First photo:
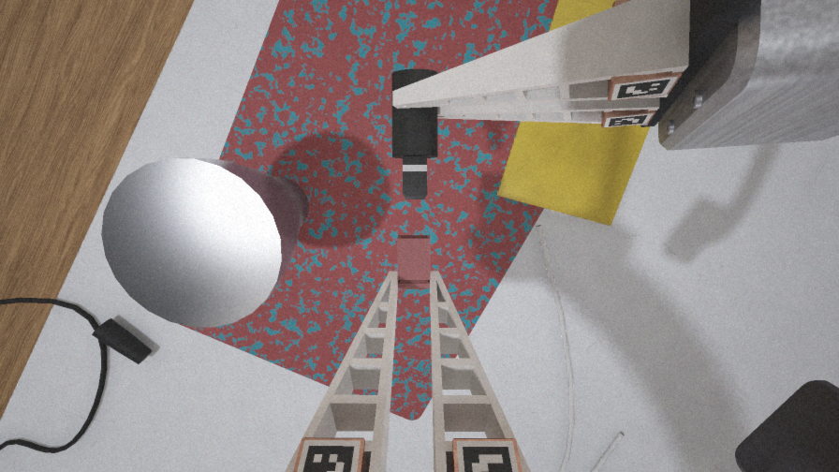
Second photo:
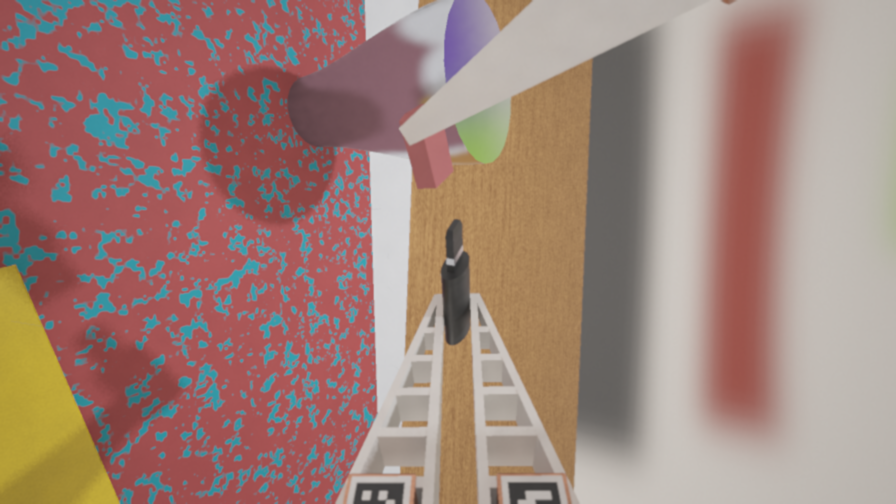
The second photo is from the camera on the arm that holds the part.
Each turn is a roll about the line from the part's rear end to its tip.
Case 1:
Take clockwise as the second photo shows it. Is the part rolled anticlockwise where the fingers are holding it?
No
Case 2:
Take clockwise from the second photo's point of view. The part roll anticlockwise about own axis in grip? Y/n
No
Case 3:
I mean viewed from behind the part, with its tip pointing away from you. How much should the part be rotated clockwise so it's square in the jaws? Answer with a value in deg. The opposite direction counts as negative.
19
